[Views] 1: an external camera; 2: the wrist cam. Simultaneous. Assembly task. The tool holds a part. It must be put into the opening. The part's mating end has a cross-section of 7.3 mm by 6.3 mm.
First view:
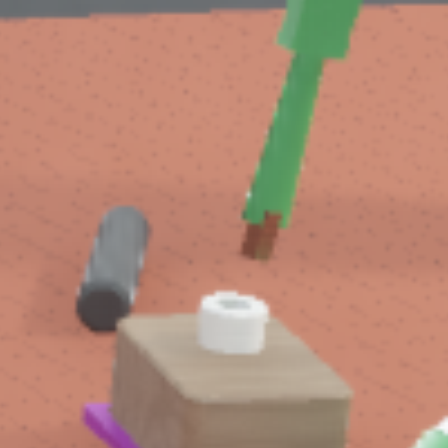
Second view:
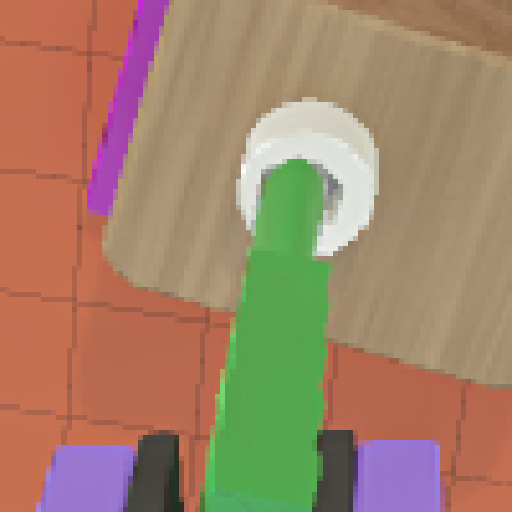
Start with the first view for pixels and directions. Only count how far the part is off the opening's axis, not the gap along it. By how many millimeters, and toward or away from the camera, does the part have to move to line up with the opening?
3.6 mm toward the camera.
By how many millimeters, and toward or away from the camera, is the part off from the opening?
3.6 mm away from the camera.
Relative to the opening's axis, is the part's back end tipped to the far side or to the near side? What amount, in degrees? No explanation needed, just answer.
4.9° to the far side
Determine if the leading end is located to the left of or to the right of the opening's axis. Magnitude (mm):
3.1 mm right
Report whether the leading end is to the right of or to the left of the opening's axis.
Right
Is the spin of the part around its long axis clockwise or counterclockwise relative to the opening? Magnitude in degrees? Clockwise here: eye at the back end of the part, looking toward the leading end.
4.9° counterclockwise
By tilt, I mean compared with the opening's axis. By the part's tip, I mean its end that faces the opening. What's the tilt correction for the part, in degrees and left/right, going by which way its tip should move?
8.5° right
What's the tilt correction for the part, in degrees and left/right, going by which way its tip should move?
8.5° right
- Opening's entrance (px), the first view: (234, 304)
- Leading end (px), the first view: (254, 256)
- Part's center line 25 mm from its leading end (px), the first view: (287, 135)
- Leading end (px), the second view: (291, 192)
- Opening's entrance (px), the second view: (305, 196)
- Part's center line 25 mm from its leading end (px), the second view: (281, 271)
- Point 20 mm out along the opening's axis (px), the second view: (293, 289)
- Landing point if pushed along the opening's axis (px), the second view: (297, 152)
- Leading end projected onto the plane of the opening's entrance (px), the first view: (249, 300)
